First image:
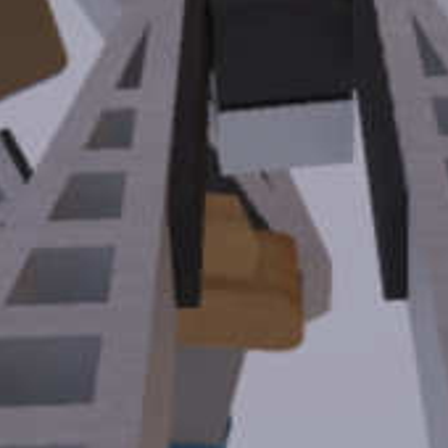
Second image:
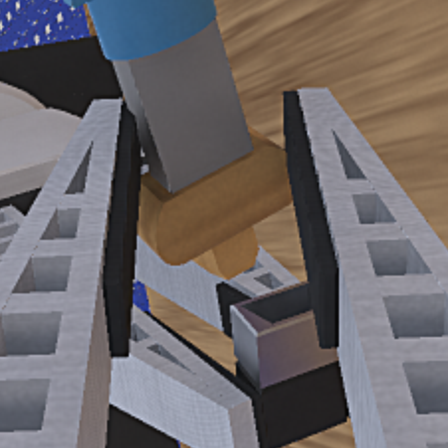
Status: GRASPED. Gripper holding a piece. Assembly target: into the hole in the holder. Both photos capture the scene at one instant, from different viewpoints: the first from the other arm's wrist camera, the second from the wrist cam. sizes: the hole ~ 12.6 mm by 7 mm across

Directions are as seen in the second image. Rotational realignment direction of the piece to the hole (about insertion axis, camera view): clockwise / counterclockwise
clockwise
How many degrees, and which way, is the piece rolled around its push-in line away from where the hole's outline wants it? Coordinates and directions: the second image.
4° counterclockwise.
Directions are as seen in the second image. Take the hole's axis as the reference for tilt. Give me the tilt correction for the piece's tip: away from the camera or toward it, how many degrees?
Toward the camera, 6°
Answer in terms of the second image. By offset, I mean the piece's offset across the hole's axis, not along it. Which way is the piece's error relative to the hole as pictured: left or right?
Left
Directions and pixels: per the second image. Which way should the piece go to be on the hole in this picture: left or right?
right
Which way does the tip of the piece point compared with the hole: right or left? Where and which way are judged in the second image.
Right
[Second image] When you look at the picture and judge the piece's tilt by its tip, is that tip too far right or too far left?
The tip is too far right.
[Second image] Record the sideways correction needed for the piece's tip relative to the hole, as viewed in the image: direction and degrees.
Left, 10°
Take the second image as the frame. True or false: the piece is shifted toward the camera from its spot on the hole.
True
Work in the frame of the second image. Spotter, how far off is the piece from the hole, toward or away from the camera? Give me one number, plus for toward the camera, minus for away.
+2.9 mm
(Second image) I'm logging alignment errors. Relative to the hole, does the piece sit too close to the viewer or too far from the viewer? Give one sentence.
It sits too close to the viewer.
